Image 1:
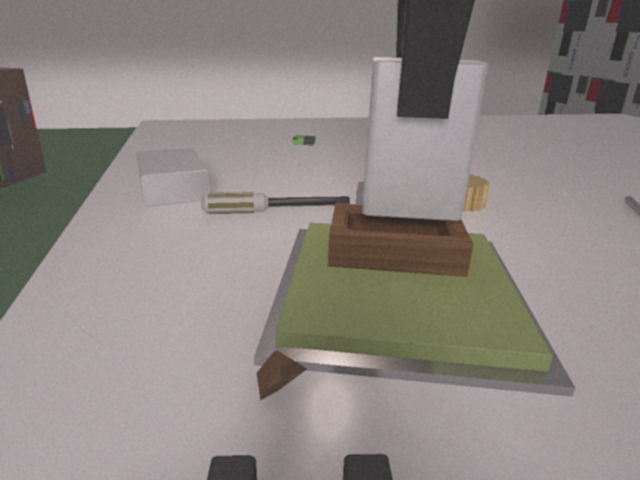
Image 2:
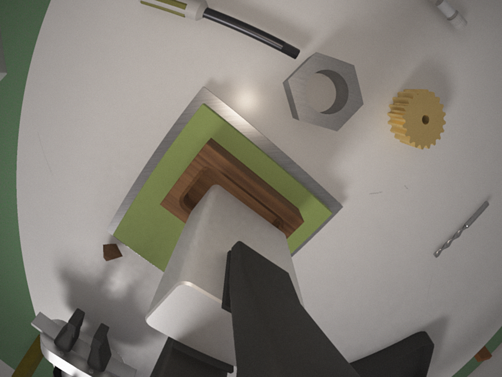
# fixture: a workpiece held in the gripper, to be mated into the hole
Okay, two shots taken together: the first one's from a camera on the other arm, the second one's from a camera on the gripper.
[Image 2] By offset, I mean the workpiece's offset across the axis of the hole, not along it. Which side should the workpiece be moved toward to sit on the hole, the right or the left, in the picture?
left
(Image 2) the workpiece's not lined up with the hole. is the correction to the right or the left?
to the left
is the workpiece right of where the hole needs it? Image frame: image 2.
yes
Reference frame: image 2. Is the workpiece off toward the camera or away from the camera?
away from the camera
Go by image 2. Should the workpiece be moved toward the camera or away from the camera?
toward the camera
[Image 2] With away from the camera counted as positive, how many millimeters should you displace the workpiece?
-3.4 mm
